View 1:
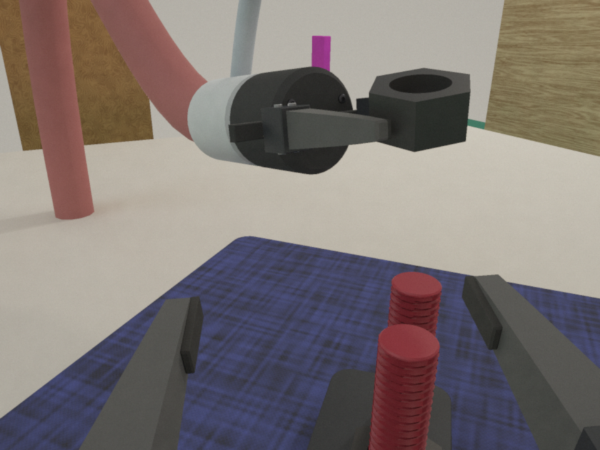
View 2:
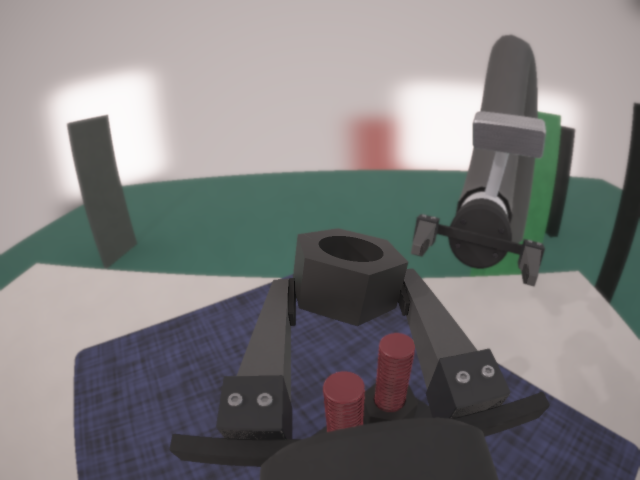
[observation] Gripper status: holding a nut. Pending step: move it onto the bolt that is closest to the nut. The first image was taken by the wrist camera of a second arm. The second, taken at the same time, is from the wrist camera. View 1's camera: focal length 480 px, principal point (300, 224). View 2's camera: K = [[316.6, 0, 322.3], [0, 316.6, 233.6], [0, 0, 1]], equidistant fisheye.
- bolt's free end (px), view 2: (343, 385)
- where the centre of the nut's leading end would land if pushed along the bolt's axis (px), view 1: (403, 275)
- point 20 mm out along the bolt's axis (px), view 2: (343, 362)
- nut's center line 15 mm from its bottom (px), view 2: (348, 260)
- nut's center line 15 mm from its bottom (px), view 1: (419, 96)
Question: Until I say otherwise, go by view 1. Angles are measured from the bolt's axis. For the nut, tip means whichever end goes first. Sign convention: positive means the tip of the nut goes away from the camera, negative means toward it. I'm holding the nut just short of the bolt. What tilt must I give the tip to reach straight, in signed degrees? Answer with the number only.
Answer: -12
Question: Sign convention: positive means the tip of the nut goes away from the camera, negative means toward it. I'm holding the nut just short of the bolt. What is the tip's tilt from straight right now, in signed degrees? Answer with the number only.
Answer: 12
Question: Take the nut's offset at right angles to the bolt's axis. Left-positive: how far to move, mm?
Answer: -6.4 mm
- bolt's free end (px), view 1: (416, 282)
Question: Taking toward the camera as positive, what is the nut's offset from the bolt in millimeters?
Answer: -5.3 mm
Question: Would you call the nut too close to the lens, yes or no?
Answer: No
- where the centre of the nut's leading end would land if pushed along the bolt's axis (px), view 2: (345, 397)
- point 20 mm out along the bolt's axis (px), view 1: (421, 244)
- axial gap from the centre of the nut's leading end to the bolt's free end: 70.4 mm
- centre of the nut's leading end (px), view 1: (418, 130)
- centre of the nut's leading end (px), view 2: (342, 294)
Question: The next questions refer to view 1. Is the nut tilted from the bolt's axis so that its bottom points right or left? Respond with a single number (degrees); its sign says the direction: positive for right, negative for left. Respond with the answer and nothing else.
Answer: 3
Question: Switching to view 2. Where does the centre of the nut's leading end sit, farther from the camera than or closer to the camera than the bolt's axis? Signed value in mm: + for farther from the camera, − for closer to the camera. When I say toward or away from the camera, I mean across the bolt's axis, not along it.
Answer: -8.3
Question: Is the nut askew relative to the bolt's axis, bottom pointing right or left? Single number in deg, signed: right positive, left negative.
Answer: -11
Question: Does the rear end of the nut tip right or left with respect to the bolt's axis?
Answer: right
